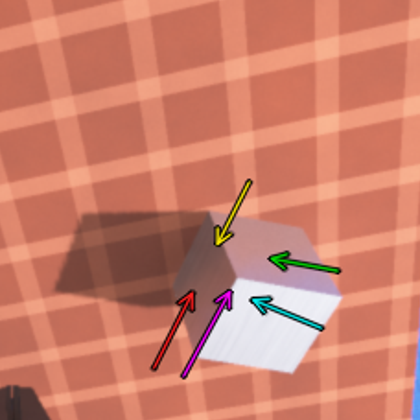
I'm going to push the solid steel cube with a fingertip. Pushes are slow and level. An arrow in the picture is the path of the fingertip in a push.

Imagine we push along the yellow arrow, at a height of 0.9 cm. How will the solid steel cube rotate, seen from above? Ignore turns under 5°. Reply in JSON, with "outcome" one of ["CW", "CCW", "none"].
{"outcome": "CCW"}

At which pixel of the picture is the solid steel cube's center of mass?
(250, 290)

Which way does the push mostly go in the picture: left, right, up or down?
down

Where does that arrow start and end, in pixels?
From (249, 181) to (217, 244)
